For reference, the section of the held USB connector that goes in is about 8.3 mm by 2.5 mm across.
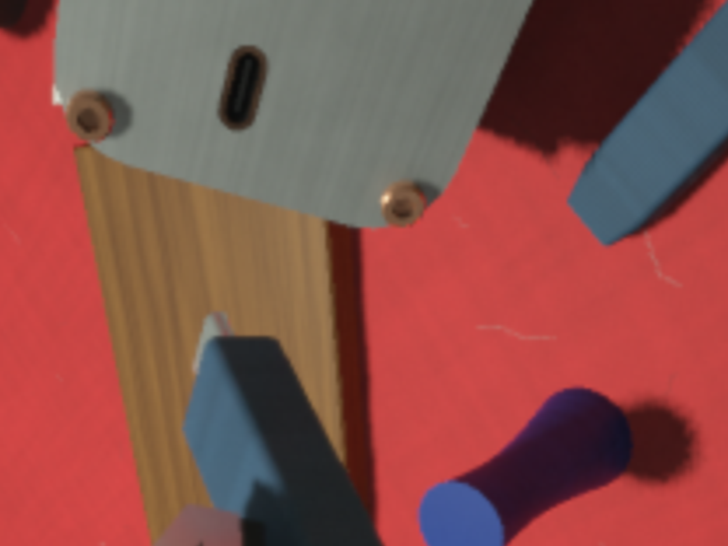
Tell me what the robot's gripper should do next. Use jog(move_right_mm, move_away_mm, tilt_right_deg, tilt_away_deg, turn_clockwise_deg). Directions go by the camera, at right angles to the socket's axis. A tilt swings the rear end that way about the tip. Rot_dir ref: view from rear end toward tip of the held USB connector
jog(2.0, -7.8, -20, -2, 0)
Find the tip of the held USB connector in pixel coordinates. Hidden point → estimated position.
(209, 342)
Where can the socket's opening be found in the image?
(242, 89)
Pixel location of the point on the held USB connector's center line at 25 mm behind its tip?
(285, 508)
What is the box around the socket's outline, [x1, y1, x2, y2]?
[224, 52, 261, 124]
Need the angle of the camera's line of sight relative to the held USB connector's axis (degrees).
42°
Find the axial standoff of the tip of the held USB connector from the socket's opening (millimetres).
43 mm
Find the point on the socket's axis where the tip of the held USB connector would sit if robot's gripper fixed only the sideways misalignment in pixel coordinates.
(232, 280)
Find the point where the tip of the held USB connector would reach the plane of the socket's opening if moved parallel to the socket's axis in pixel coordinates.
(223, 147)
